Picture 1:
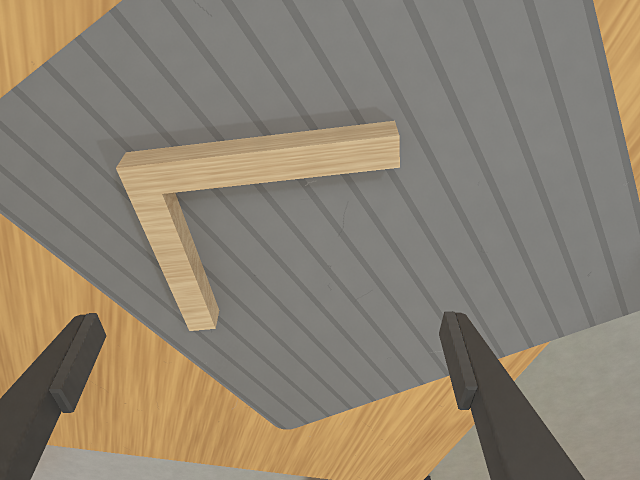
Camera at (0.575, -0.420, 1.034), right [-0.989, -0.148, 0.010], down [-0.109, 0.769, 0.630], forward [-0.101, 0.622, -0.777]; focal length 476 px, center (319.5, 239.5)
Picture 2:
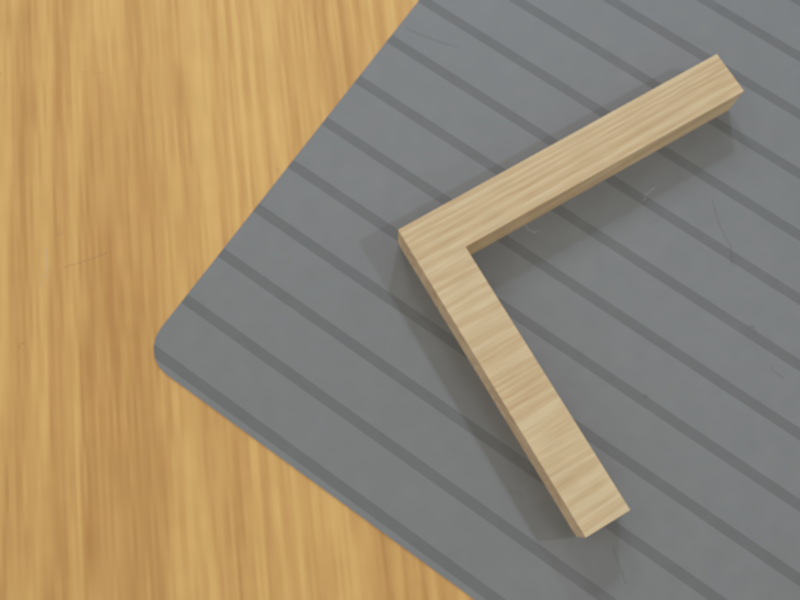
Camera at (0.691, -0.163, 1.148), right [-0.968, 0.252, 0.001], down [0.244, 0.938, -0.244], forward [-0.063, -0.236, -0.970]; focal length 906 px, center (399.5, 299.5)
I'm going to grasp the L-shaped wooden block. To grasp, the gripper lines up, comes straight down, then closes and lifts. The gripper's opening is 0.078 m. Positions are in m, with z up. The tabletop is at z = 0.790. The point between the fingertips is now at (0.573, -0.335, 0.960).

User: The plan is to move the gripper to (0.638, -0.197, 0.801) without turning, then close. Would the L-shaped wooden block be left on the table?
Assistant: No.

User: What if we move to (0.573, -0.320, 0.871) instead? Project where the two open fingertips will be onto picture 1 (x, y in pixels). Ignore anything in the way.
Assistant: (185, 176) and (382, 176)

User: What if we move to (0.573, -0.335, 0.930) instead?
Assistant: (140, 241) and (417, 240)

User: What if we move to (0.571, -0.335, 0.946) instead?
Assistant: (130, 282) and (437, 281)

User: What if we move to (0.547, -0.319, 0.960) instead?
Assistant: (214, 374) and (516, 372)

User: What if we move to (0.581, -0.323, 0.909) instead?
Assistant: (137, 225) and (374, 224)
